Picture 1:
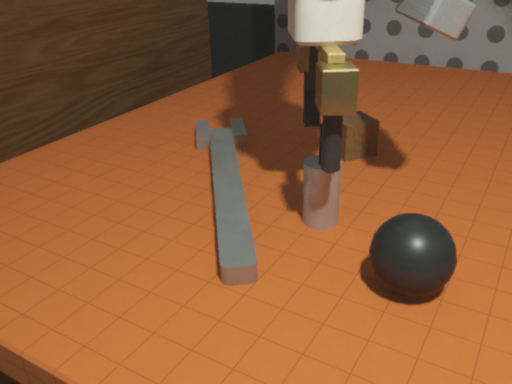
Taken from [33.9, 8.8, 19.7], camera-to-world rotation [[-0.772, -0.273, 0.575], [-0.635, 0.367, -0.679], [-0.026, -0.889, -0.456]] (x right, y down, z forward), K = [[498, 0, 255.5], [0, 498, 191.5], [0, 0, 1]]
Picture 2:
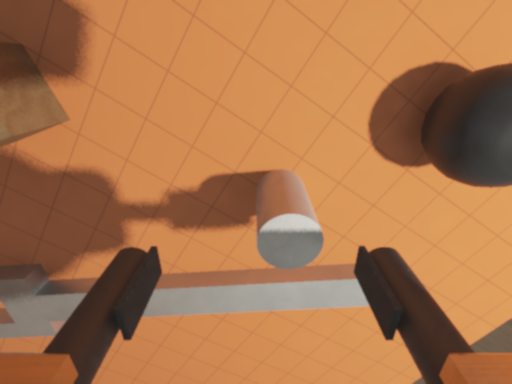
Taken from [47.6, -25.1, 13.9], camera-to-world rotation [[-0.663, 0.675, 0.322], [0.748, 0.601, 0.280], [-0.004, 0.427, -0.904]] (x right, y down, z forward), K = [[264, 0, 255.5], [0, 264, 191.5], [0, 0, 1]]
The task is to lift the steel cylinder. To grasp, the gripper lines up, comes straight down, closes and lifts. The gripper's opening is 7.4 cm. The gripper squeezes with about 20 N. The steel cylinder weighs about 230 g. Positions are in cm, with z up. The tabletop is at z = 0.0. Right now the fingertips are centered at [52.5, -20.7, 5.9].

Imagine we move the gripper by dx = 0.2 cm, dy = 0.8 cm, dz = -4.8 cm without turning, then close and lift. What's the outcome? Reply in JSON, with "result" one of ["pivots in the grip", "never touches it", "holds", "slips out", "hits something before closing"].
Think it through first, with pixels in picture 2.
Open fingertips: [198, 211] and [332, 211]
Their height above the table: 1.1 cm
Way in: clear.
The fingers overlap it by 3.9 cm from their tips.
Width at the pads: 2.6 cm
Once gripped, the pads press on it about 10° from head-on.
Weight: about 230 g
Center of mass: [284, 212], 0.8 cm horizontally from the middle of where it's gripped
The pads can hold that.
Answer: {"result": "holds"}
